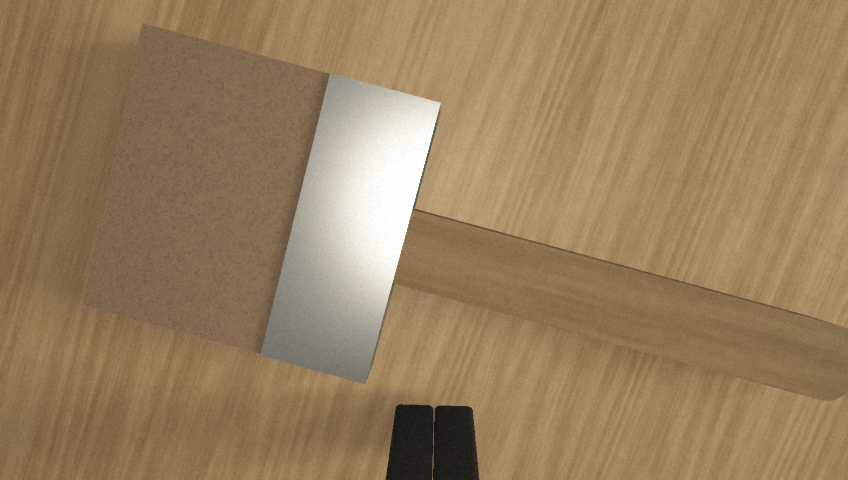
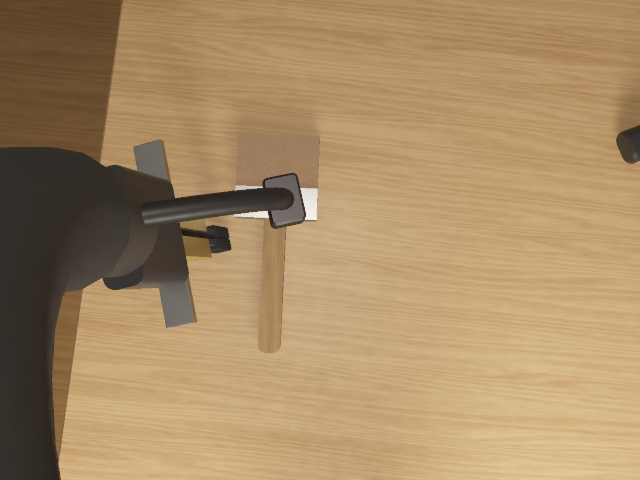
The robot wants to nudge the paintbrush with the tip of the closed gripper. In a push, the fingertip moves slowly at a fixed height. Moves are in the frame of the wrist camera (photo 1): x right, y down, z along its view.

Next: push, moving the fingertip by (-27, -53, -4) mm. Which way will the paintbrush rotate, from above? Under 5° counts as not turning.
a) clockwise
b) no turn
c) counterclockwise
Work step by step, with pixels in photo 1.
The push goes from (433, 429) to (327, 224).
In photo 1, it goes mostly up.
The center of mass is at (383, 238).
The push's line passes left of the center of mass.
Pushing up, left of the center of mass, turns it clockwise.
Answer: a
